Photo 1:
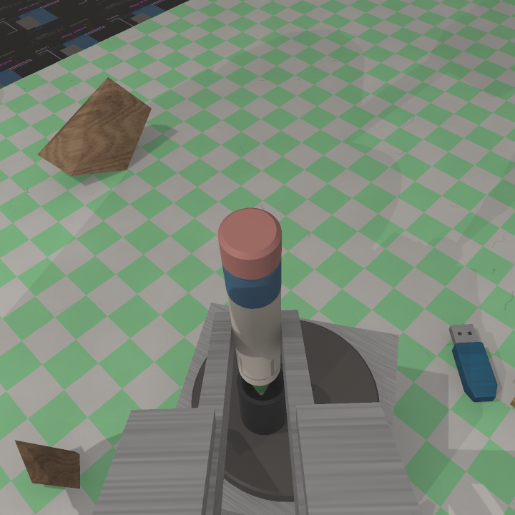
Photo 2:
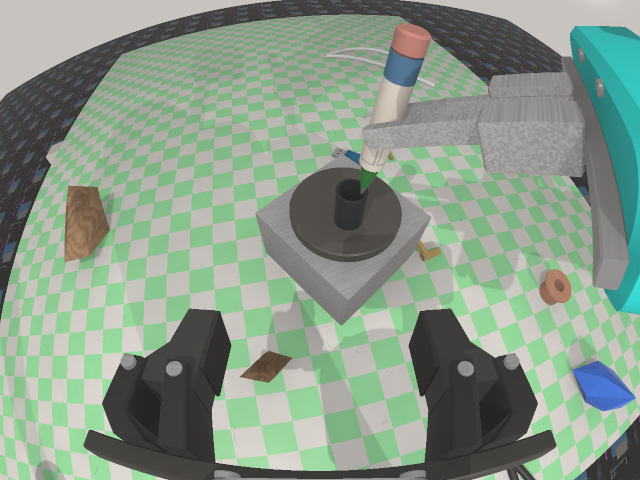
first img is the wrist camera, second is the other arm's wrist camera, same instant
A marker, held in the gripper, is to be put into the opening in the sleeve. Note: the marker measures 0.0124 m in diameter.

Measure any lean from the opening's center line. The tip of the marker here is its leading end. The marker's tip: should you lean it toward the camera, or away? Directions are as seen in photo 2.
toward
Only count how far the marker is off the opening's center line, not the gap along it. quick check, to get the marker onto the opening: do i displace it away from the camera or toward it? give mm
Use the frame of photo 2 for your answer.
away from the camera, 2.8 mm
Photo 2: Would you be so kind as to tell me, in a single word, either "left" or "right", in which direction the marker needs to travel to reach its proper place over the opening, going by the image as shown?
left
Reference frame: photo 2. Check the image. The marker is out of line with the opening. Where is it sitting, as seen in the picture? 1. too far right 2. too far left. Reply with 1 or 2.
1
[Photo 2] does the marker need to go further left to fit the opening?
yes
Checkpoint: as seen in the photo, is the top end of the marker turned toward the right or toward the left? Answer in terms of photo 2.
right
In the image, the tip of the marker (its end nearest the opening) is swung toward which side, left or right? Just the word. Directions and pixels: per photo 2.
left
